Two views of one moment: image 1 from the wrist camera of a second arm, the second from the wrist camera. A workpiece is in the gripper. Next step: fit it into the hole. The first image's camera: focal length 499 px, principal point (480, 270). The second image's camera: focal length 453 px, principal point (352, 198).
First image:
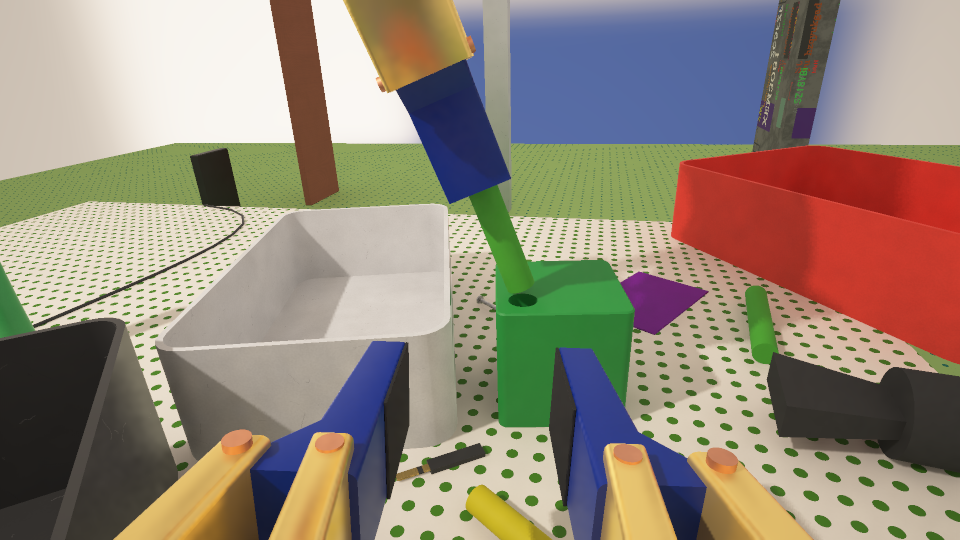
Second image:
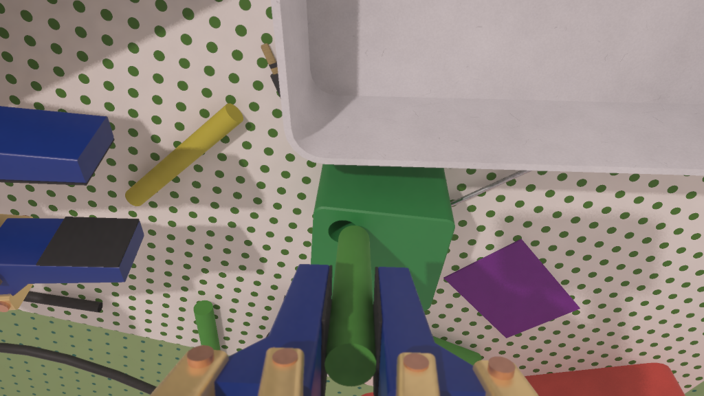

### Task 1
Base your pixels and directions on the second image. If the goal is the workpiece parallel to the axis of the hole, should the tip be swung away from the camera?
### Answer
no
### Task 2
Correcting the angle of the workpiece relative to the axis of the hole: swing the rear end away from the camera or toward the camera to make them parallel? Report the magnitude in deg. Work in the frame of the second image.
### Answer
away, 20°
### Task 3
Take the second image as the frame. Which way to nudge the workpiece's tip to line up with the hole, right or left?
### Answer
left
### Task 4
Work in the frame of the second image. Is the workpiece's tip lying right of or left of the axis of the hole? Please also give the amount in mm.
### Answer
right, 4.2 mm
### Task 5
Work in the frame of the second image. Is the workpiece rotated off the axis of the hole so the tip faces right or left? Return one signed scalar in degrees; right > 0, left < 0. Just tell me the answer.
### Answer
-1
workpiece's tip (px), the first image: (520, 285)
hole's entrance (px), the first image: (522, 300)
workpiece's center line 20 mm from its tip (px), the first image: (503, 242)
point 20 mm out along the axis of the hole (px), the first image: (522, 254)
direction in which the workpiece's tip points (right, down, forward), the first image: [0.37, 0.86, 0.36]
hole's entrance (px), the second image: (343, 231)
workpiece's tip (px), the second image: (353, 239)
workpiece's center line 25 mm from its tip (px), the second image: (353, 270)
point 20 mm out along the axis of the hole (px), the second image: (339, 270)
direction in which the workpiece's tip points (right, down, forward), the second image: [0.01, -0.31, 0.95]
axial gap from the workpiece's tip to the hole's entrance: 4.5 mm
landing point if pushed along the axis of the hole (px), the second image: (354, 232)
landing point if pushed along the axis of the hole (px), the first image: (520, 295)
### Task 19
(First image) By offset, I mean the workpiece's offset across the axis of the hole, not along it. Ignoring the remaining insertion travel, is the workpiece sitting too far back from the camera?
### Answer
Yes.
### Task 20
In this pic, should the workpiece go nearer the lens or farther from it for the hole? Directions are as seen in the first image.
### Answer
Nearer
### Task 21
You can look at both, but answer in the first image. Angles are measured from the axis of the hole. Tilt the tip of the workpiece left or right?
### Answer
Left
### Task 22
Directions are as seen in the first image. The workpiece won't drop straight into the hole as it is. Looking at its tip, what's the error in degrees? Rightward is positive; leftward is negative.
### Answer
+20°
